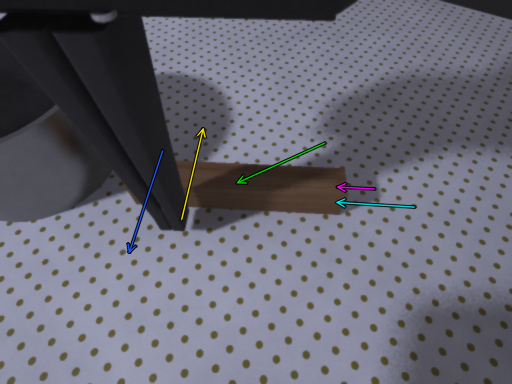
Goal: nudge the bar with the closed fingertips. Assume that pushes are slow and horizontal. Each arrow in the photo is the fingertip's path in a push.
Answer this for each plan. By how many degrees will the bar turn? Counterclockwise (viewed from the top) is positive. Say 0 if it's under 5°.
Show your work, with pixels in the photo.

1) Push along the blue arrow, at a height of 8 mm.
Center of mass: (236, 186)
Path: (162, 150) to (129, 252)
Looking along the push, its line passes 55 mm right of the center of mass.
Pushing on the right turns it counterclockwise.
Answer: 40
